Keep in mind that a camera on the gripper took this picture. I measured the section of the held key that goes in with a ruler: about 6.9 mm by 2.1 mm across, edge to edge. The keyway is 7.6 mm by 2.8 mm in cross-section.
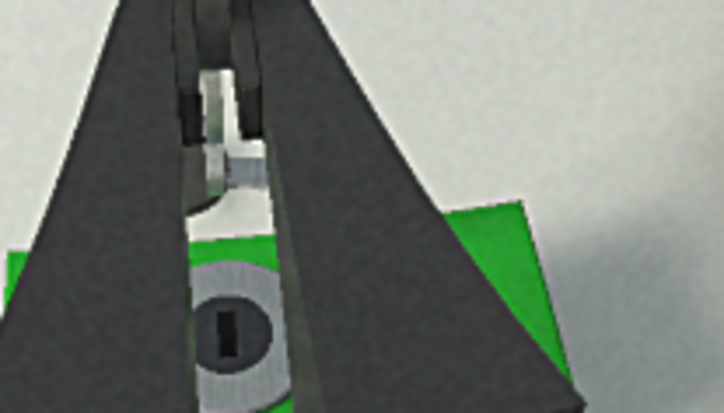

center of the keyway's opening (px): (227, 334)
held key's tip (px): (215, 190)
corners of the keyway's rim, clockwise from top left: (216, 311), (235, 310), (239, 356), (219, 358)
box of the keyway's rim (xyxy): [216, 310, 239, 358]
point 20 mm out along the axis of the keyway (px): (223, 269)
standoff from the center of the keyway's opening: 20.0 mm
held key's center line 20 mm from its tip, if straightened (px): (209, 100)
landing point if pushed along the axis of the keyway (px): (220, 260)

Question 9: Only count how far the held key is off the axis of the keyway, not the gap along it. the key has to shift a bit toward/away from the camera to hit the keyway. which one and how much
toward, 12.4 mm

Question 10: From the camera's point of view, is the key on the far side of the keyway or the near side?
The far side

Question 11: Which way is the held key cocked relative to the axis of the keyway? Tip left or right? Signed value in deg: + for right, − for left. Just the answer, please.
-1.0

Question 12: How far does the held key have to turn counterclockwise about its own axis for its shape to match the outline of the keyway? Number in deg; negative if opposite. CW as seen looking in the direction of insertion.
0.0
